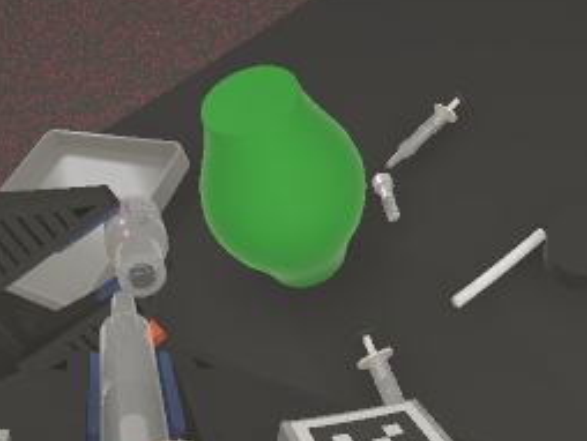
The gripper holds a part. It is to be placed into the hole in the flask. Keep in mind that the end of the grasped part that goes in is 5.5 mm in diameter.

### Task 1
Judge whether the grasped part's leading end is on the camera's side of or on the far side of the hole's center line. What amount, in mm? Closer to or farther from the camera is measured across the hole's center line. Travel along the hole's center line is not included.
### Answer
1.6 mm to the far side
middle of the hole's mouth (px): (142, 276)
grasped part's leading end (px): (122, 299)
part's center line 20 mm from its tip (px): (126, 344)
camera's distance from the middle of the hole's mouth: 13.6 cm
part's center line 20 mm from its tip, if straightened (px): (127, 344)
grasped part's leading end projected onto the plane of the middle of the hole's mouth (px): (121, 285)
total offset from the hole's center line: 5.1 mm
